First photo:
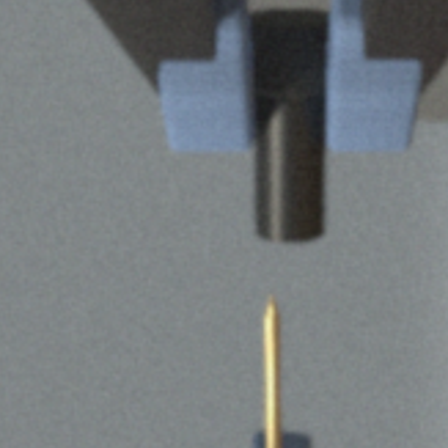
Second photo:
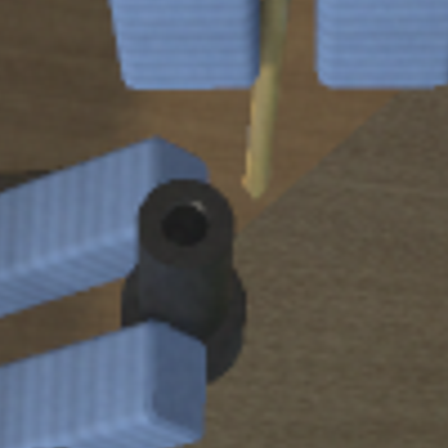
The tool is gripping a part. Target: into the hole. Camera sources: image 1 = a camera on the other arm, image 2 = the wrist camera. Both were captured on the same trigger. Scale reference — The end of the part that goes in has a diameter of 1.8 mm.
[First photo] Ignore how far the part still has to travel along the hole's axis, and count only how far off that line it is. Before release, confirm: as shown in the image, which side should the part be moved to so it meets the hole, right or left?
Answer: Right

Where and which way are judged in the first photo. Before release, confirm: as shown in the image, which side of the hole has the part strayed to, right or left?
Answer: Left

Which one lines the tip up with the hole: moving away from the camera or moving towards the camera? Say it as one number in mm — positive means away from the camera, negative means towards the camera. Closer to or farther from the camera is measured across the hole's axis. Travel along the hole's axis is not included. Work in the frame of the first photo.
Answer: -5
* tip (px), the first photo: [272, 295]
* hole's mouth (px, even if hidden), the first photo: [290, 231]
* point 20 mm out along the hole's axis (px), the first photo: [290, 395]
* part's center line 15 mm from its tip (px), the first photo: [273, 411]
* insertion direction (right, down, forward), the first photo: [-0.01, -0.95, -0.30]
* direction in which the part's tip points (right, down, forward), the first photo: [-0.02, -0.95, -0.31]
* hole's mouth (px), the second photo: [185, 223]
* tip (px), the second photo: [255, 198]
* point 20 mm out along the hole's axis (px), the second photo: [188, 110]
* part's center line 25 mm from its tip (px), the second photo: [271, 38]
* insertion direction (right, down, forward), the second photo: [-0.01, 0.44, 0.90]
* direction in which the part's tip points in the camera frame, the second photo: [-0.01, 0.44, 0.90]
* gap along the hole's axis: 10 mm
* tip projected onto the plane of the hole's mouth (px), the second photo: [250, 249]
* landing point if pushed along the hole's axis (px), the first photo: [271, 215]
